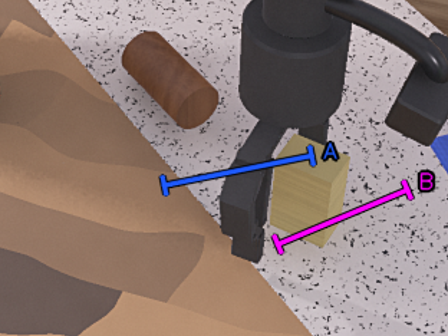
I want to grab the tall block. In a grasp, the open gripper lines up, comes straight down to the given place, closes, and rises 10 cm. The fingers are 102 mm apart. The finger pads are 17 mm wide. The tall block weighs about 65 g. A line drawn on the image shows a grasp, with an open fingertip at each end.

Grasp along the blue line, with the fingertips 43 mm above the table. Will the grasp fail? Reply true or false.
true
